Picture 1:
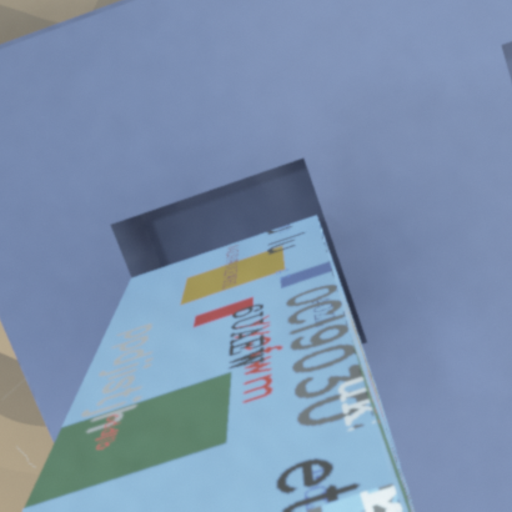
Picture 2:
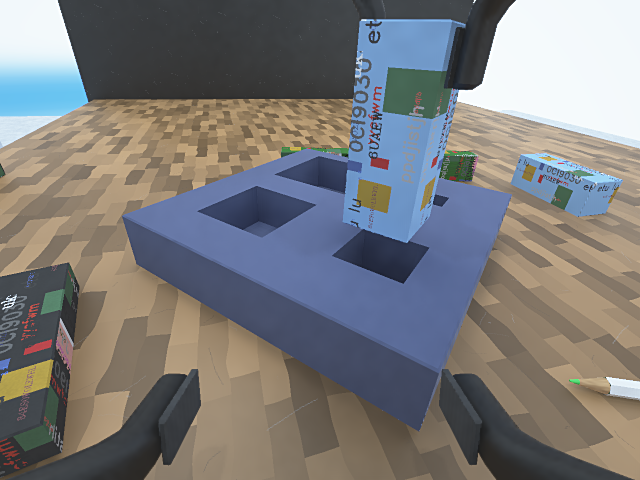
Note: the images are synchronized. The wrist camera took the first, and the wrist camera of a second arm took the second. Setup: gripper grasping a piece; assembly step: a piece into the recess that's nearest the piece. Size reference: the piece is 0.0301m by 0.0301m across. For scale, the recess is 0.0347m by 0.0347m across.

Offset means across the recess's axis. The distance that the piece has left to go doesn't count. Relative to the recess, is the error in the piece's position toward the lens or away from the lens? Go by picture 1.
Away from the lens
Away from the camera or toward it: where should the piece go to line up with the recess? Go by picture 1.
Toward it
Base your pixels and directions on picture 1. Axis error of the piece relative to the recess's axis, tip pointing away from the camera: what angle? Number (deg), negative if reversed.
-0.4
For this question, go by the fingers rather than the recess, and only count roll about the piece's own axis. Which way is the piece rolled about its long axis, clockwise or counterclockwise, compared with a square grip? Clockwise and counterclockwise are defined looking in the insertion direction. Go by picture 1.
Counterclockwise
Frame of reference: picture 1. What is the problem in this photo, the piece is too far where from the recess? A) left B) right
B
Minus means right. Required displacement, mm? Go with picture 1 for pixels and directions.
3 mm
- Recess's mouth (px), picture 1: (240, 284)
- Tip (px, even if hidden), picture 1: (256, 333)
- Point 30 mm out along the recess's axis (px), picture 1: (236, 351)
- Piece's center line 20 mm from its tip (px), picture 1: (255, 388)
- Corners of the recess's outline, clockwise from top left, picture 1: (110, 224), (303, 157), (367, 342), (181, 403)
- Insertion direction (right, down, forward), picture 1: [0.00, -0.21, 0.98]
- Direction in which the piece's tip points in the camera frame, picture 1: [0.00, -0.22, 0.98]
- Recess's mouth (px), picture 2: (382, 251)
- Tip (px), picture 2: (387, 220)
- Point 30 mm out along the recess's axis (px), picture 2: (391, 192)
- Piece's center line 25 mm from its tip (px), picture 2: (395, 167)
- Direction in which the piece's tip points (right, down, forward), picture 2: [-0.04, 0.86, 0.51]
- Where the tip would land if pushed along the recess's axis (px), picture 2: (382, 247)
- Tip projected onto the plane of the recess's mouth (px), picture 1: (256, 302)
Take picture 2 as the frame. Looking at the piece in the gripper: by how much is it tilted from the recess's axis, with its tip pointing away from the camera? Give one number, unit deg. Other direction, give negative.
-0.3
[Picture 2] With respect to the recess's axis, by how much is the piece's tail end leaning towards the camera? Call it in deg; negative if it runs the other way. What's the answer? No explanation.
-0.3
